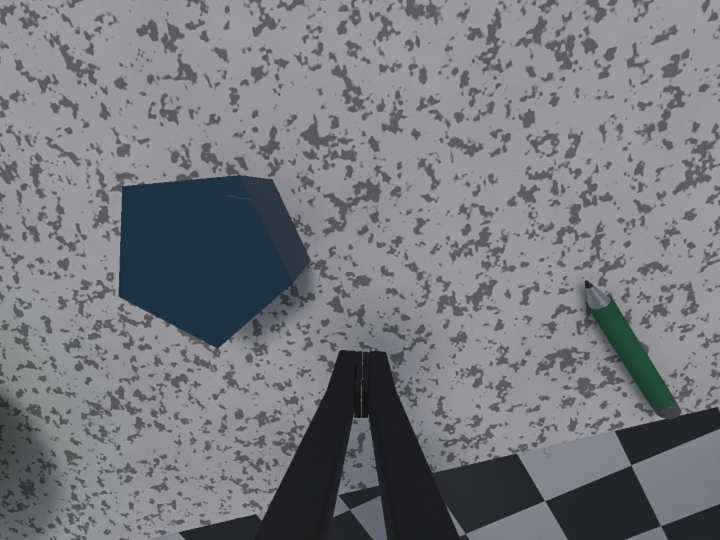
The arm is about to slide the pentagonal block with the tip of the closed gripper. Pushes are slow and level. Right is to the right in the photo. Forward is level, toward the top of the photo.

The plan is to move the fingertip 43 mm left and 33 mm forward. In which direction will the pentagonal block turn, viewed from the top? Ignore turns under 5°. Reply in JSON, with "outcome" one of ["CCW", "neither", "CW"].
{"outcome": "neither"}

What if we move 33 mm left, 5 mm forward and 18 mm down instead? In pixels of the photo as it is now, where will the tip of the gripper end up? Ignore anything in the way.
(294, 332)

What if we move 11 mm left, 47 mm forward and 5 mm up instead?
(333, 256)
